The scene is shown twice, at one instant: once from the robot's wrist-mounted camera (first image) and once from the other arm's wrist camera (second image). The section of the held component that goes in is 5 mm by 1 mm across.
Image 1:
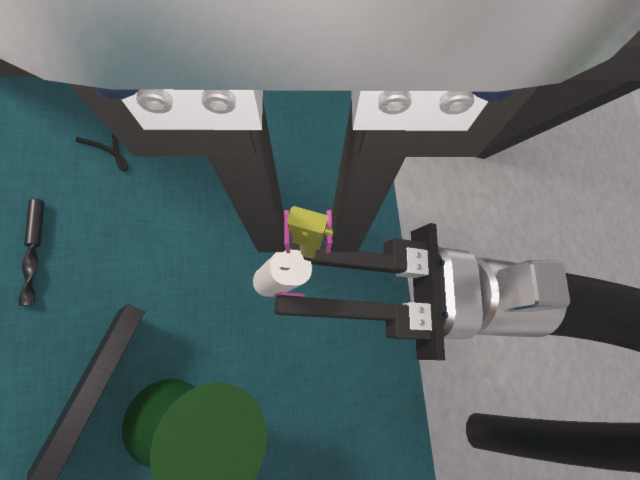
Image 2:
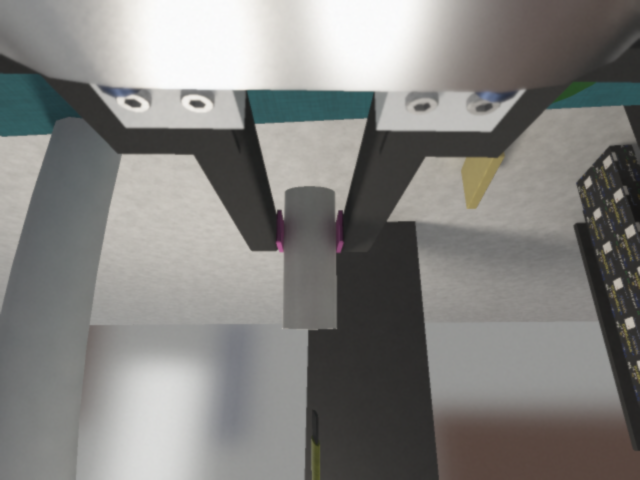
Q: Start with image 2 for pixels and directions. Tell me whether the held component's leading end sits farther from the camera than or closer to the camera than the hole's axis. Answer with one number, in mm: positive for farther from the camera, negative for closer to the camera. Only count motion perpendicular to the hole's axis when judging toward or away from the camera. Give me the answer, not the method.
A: -3
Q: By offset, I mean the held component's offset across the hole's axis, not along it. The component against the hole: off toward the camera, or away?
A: toward the camera
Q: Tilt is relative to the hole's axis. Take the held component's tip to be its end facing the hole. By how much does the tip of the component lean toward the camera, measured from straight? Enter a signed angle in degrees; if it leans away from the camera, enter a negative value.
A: 18°
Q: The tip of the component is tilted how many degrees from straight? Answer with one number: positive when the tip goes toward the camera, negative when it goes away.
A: +18°
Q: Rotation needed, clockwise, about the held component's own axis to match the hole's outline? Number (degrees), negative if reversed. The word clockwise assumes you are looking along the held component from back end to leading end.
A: -16
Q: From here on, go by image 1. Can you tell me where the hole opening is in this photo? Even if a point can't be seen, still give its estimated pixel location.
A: [284, 268]
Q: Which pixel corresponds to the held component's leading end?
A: [307, 259]
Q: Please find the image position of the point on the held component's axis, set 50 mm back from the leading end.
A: [307, 227]
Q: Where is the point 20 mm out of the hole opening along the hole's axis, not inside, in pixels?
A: [295, 260]
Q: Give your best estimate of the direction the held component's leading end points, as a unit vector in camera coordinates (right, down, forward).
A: [-0.03, 0.26, 0.97]
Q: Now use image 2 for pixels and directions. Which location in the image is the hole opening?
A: [312, 327]
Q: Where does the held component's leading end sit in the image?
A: [315, 413]
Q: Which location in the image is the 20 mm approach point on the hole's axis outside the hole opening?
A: [312, 386]
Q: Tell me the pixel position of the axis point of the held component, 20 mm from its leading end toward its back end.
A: [315, 468]
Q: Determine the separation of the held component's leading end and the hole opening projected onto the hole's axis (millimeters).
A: 28 mm
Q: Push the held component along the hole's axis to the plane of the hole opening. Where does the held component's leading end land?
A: [315, 328]
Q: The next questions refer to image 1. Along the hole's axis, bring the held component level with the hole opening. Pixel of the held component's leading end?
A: [291, 270]
